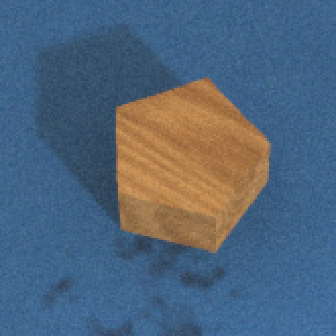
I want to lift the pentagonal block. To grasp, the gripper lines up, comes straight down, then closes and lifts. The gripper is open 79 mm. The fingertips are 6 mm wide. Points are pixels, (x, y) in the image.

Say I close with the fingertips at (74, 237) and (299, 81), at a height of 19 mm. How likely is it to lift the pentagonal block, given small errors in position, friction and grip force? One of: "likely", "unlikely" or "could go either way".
could go either way
